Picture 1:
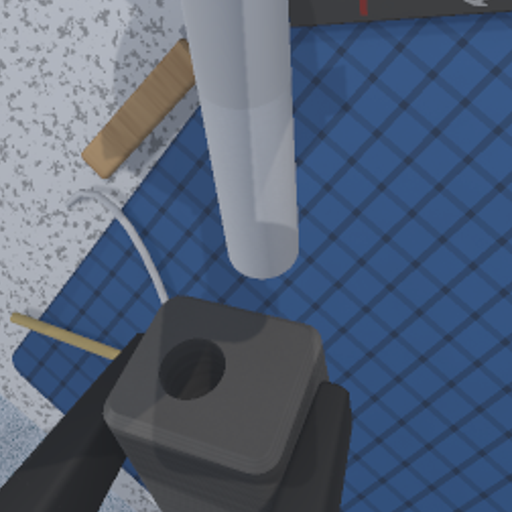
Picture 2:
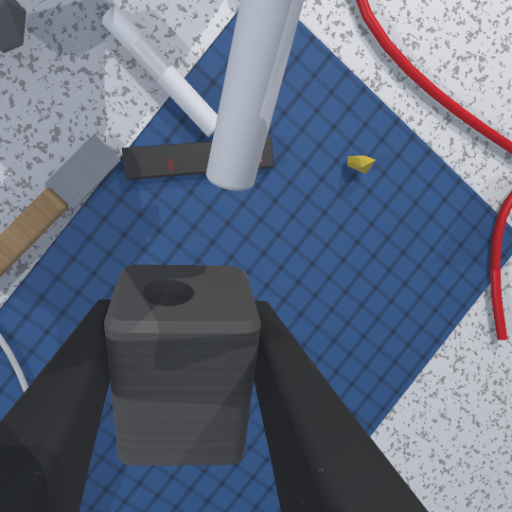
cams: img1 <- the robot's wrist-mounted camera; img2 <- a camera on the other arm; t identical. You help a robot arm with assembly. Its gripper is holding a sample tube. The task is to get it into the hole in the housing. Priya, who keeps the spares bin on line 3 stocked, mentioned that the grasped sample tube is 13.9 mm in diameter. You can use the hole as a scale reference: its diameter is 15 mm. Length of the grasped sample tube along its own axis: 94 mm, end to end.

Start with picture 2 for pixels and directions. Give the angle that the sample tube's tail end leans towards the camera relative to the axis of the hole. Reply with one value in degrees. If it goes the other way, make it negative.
5

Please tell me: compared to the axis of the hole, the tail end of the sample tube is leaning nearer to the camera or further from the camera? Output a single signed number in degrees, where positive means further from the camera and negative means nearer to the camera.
-5

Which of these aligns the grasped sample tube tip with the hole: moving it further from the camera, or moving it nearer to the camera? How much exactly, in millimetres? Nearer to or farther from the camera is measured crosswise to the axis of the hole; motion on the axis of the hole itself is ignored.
nearer, 14.0 mm

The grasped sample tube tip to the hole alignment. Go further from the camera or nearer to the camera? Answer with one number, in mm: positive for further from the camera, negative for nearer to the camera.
-14.0

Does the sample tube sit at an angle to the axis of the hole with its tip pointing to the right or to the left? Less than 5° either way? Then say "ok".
left

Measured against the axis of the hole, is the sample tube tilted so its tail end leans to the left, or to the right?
right

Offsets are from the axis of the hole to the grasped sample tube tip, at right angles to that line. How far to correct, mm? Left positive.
16.4 mm
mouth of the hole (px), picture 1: x=192, y=368
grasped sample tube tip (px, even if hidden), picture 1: x=263, y=250
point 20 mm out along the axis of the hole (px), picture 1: x=169, y=313
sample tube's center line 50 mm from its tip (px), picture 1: x=241, y=58
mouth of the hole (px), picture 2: x=168, y=291
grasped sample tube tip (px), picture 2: x=229, y=181
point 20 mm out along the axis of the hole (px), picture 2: x=167, y=226
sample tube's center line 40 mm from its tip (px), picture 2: x=267, y=16
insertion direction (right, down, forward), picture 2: [-0.03, 0.88, 0.47]
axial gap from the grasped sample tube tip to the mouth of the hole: 28.7 mm
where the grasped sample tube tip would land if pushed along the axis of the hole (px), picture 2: x=223, y=270
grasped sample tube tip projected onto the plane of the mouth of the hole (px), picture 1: x=285, y=335
